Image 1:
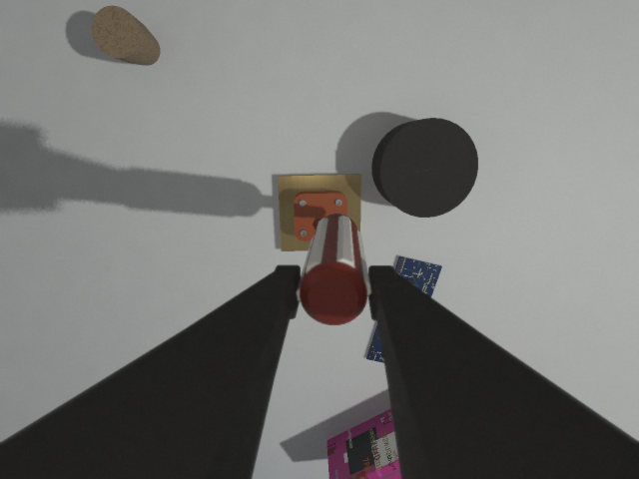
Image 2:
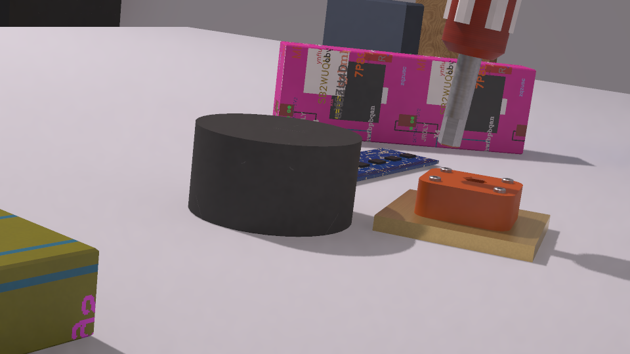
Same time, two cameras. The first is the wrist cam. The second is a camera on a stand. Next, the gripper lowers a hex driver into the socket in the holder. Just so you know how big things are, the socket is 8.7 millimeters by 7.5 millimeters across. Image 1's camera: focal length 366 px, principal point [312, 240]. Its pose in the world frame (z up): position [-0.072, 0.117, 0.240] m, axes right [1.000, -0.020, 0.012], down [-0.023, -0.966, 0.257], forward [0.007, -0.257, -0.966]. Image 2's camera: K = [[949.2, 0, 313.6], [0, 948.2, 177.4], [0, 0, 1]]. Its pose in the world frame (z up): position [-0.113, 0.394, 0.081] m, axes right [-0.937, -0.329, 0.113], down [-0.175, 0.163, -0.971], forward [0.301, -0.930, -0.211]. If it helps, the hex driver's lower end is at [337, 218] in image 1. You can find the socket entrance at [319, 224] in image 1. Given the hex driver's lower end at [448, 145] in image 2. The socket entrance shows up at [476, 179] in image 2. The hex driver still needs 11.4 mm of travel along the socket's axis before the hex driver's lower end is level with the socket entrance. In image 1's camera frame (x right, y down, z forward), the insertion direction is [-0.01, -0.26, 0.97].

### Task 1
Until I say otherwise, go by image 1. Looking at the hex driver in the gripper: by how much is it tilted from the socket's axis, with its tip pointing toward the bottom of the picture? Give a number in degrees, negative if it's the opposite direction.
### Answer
-2

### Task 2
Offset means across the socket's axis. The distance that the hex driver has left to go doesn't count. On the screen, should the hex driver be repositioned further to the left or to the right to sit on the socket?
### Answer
It should be repositioned further to the left.

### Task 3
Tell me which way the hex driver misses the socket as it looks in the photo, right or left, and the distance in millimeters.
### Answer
Right, 10 millimeters

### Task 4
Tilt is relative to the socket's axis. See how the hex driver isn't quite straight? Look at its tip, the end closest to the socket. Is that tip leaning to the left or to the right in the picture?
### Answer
Right

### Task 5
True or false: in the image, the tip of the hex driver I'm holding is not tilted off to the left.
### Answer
True

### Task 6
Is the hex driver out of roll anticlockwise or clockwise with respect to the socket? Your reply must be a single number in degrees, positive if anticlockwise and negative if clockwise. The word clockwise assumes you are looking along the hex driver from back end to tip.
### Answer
0

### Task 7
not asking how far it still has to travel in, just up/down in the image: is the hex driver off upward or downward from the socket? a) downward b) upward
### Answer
b

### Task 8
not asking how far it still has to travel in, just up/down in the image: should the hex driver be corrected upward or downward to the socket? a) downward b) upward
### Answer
a
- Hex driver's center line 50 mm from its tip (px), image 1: [336, 244]
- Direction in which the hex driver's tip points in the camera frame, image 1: [0.08, -0.29, 0.95]
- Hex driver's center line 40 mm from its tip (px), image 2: [476, 30]
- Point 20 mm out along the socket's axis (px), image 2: [485, 123]
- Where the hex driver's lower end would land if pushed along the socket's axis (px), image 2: [443, 177]
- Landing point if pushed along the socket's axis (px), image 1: [336, 215]

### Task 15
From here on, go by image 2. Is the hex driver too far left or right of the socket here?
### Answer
left

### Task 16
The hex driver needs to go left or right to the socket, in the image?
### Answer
Right
